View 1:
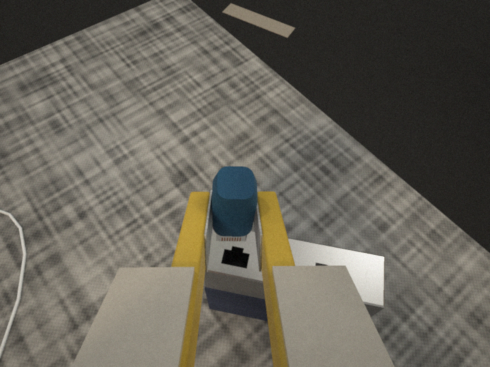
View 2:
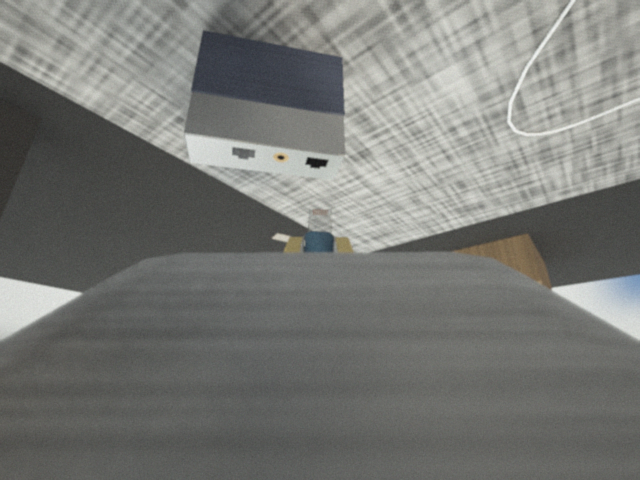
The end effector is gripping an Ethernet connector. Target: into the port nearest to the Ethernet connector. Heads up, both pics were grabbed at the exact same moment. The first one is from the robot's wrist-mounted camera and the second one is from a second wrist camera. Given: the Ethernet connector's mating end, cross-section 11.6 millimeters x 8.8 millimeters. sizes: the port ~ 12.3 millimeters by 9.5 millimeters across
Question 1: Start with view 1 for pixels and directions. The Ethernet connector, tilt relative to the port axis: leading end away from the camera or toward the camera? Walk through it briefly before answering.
If it were straight, the Ethernet connector would be seen about 23° from end-on
It's seen about 22° from end-on
Its rear end leans 23 - 22 = 1° toward the camera, so its leading end points away from the camera
So: Away

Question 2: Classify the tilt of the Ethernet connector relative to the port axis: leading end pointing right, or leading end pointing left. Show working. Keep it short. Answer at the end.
Leading end at [231, 233]
30 mm back along its center line: [234, 199]
If it were straight, that would be at [230, 197]
The difference has a component of 3.7 px right
At about 3.04 px/mm, that's 3.7 / 3.04 = 1.2 mm
Its rear end leans asin(1.2 / 30) = 2° that way, so its leading end points left
So: Left

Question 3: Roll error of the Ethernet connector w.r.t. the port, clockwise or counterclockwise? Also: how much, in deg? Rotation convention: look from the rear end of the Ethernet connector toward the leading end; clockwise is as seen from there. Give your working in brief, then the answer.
Across its leading end, its midline runs from [216, 233] to [245, 233]
Matched to the port, that would run from [216, 230] to [245, 236]
So it's rolled about 12° counterclockwise
So: Counterclockwise, 12 deg
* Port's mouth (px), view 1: [235, 258]
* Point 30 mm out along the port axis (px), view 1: [235, 233]
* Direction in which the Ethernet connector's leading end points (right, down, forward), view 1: [-0.07, 0.49, 0.87]
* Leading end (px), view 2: [320, 211]
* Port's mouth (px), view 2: [316, 162]
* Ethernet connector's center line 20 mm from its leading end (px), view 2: [319, 246]
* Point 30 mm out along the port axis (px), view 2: [316, 209]
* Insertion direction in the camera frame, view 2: [0.00, -0.91, 0.41]
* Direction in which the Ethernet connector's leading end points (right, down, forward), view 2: [0.04, -0.90, 0.44]
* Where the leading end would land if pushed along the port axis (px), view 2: [320, 161]
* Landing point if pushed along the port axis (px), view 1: [231, 260]
